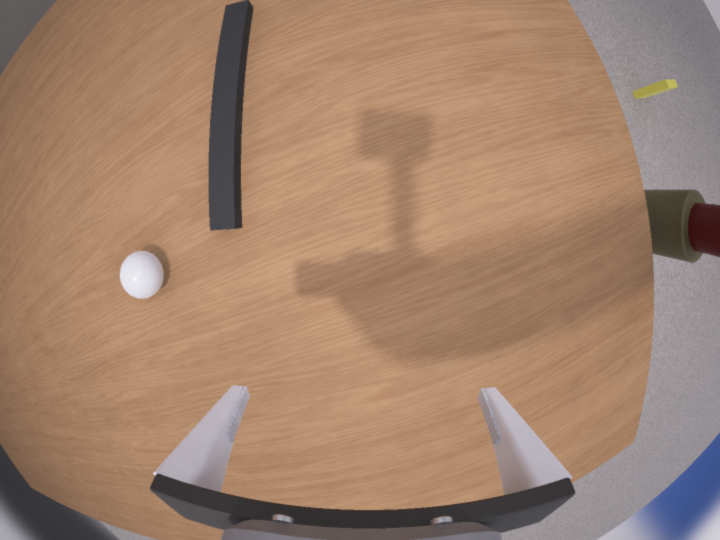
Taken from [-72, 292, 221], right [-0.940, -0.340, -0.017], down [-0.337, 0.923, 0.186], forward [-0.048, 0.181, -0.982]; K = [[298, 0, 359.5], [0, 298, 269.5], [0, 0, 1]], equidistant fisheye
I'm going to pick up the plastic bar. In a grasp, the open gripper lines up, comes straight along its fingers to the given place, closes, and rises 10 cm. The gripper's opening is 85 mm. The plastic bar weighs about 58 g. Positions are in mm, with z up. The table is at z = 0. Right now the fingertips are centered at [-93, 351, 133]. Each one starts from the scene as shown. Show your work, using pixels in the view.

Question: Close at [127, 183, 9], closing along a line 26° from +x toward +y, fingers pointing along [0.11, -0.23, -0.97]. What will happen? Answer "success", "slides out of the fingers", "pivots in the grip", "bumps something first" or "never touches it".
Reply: Open fingertips: [158, 52] and [237, 22]
Their height above the table: 9 mm
Way in: a finger hits the plastic bar at [235, 22].
Answer: bumps something first

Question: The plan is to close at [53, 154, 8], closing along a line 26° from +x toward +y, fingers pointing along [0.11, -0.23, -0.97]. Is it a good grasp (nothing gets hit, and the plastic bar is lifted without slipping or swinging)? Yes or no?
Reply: Open fingertips: [231, 30] and [329, 8]
Their height above the table: 8 mm
Way in: a finger hits the plastic bar at [228, 30].
Answer: No

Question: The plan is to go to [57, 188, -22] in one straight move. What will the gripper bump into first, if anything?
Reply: Path of the gripper's tip: [363, 397] to [268, 63]
Height above the table: 133 mm to -22 mm
After 207 mm, a finger hits the plastic bar at [223, 102].
Answer: The plastic bar
